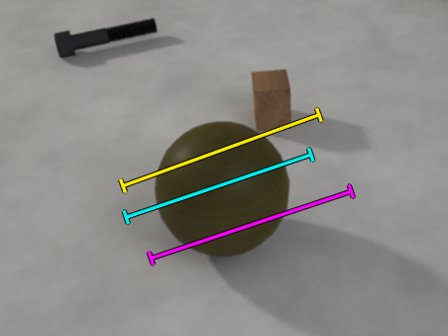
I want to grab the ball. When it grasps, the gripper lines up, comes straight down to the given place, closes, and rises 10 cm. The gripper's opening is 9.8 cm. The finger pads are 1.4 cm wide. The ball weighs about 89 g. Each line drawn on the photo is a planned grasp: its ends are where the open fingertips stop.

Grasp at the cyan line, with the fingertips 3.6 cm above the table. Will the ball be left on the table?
No
